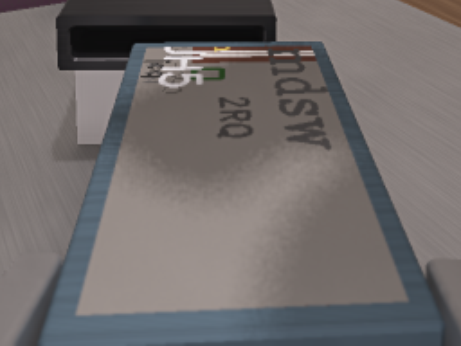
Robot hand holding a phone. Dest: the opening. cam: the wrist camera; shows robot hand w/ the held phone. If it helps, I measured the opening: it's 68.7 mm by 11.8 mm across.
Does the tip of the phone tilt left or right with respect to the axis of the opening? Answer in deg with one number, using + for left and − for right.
-1
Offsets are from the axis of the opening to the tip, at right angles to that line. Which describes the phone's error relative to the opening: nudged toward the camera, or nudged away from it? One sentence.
It's nudged away from the camera.
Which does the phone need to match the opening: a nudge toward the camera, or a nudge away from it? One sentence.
It needs a nudge toward the camera.
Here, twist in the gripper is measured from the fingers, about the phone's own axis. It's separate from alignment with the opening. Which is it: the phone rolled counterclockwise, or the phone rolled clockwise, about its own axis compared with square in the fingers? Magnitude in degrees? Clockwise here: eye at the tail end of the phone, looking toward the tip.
0 degrees
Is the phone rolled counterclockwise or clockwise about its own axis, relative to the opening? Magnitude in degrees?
1 degree counterclockwise
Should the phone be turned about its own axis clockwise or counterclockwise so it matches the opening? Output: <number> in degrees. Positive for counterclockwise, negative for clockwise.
-1
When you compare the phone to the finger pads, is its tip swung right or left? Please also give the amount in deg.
4 degrees left
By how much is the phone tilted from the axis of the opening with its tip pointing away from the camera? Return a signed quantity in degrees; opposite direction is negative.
2
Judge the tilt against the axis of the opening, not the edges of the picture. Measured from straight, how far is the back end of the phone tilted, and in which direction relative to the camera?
2°, toward the camera
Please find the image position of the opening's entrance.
[168, 42]
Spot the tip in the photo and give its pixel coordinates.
[229, 54]
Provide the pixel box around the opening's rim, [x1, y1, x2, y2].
[69, 27, 264, 58]
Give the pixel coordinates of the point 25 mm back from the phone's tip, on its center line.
[231, 88]
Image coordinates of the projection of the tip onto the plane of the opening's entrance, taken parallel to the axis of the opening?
[228, 49]
